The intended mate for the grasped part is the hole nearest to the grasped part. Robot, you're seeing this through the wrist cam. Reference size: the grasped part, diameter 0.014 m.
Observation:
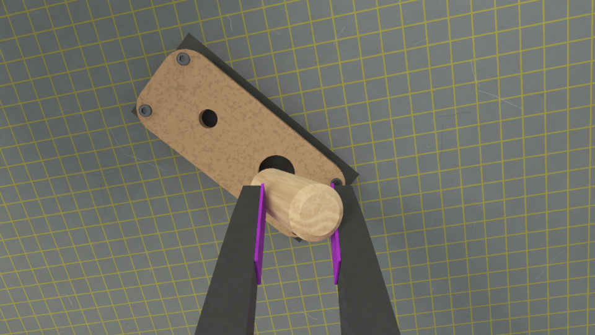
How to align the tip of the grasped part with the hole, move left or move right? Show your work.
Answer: Tip at x=269, y=188, hole at x=276, y=173
Gap along the axis ≈ 26.2 mm
Pushed straight in, it lands at x=273, y=171
Its miss has a component of 2.4 px left
Scale that way ≈ 2.47 px/mm
Offset = 2.4 / 2.47 = 1.0 mm
Answer: right

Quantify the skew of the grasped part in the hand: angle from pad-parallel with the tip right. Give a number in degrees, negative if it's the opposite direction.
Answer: -21

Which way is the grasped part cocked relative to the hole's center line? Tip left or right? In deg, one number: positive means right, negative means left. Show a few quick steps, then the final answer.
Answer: Tip at x=269, y=188
30 mm back along its center line: x=301, y=204
If it were straight, that would be at x=260, y=218
The difference has a component of 40.4 px right
At about 3.84 px/mm, that's 40.4 / 3.84 = 10.5 mm
Its back end leans asin(10.5 / 30) = 20° that way, so its tip points left
Answer: -20

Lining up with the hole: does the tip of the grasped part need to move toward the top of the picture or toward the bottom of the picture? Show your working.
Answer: Tip at x=269, y=188, hole at x=276, y=173
Gap along the axis ≈ 26.2 mm
Pushed straight in, it lands at x=273, y=171
Its miss has a component of 1.6 px toward the top of the picture
Scale that way ≈ 2.41 px/mm
Offset = 1.6 / 2.41 = 0.7 mm
Answer: down

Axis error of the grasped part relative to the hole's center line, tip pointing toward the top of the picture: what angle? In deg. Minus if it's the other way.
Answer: -6
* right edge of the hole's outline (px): x=294, y=173
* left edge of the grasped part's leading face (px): x=254, y=189
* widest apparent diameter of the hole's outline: 37 px
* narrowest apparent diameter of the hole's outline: 36 px
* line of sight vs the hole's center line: 13°
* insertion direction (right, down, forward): [0.00, -0.20, 0.98]
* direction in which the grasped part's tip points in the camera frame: [-0.35, -0.09, 0.93]
